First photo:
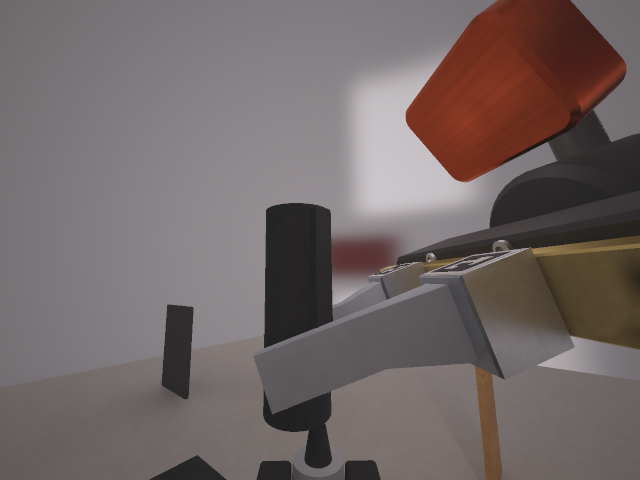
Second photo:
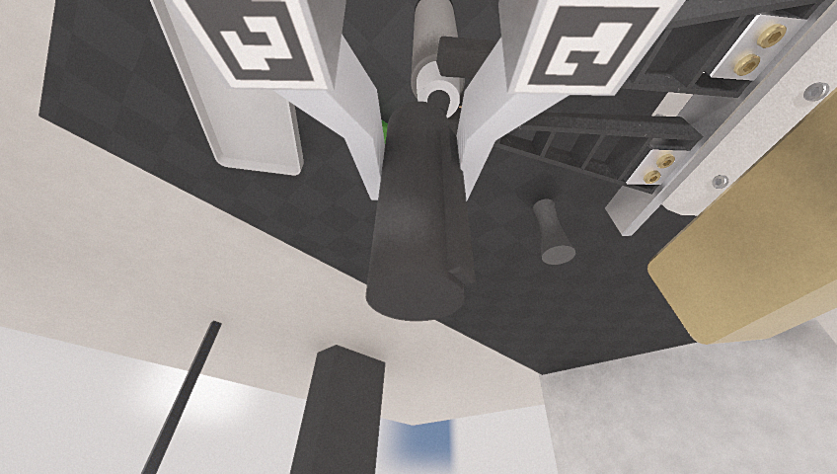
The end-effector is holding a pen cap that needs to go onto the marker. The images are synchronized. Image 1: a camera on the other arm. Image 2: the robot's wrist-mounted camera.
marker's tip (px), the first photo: [317, 425]
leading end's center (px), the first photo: [297, 413]
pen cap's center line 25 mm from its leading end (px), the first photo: [297, 320]
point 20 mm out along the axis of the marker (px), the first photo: [316, 344]
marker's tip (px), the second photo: [439, 114]
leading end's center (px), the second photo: [418, 130]
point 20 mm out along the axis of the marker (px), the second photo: [441, 156]
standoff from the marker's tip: 0.6 mm
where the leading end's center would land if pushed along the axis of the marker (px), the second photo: [418, 129]
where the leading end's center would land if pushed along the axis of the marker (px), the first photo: [297, 415]
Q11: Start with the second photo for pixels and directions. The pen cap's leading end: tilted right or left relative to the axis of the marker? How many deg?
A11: 0°
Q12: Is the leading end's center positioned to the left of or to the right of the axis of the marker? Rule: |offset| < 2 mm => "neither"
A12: left
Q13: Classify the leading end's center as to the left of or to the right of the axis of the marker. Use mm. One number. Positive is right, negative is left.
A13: -6.2
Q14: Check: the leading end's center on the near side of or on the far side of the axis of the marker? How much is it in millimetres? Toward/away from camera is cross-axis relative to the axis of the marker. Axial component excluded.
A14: 4.7 mm to the far side
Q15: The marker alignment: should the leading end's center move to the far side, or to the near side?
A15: near side
